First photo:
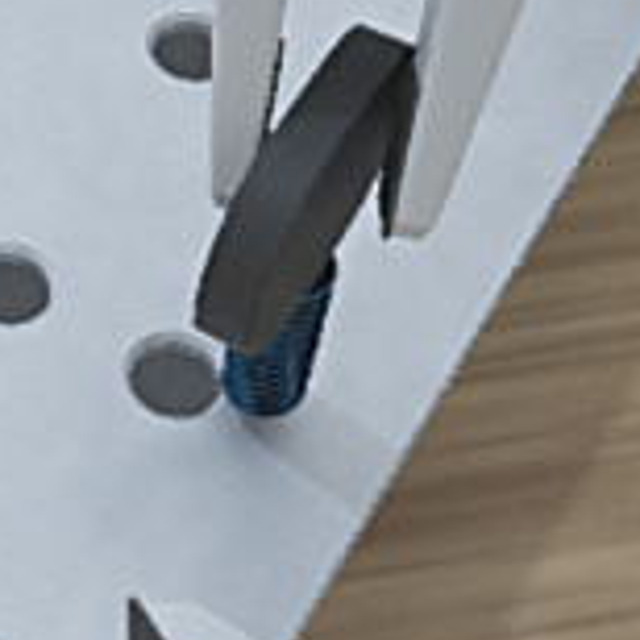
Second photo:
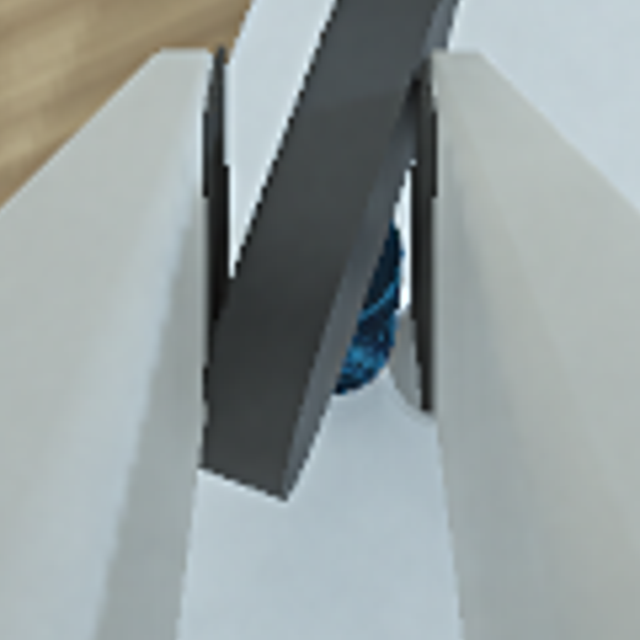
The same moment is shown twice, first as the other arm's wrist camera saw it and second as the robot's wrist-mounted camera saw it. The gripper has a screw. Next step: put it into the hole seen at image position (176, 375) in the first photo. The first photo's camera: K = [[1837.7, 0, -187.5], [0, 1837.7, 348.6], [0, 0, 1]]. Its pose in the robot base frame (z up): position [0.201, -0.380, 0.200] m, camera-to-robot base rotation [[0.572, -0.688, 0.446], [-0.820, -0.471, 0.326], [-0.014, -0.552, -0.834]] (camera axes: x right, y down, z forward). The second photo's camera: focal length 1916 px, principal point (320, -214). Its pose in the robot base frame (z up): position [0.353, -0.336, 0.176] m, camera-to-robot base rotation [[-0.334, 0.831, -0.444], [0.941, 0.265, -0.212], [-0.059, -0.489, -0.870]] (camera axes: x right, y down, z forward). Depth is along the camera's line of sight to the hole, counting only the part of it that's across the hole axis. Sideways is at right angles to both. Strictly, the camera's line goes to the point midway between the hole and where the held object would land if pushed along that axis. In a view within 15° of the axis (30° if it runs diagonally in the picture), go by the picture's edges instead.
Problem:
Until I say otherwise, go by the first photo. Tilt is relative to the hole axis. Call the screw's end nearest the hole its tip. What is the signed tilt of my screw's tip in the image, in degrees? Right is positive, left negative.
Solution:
3°
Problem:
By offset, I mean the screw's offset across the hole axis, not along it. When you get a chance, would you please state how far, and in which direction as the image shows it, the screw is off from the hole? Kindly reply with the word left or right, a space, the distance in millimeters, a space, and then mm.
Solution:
right 9.6 mm
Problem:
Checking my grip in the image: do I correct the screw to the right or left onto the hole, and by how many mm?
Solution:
Left, 9.6 mm
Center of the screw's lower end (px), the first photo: (262, 384)
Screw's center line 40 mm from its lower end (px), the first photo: (316, 157)
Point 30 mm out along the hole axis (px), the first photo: (220, 217)
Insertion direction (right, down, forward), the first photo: [0.01, 0.55, 0.83]
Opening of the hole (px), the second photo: (453, 350)
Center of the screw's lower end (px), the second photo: (332, 334)
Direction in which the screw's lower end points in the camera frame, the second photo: [0.00, 0.49, 0.87]
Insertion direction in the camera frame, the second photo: [0.06, 0.49, 0.87]
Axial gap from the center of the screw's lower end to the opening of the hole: 0.29 cm
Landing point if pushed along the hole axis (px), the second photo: (334, 342)
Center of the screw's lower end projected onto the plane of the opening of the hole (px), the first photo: (258, 397)
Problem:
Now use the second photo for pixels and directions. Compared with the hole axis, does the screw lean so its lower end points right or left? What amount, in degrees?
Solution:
Left, 3 degrees
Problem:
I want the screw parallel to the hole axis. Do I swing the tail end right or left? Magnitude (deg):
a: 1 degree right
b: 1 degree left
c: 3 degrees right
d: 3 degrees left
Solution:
d
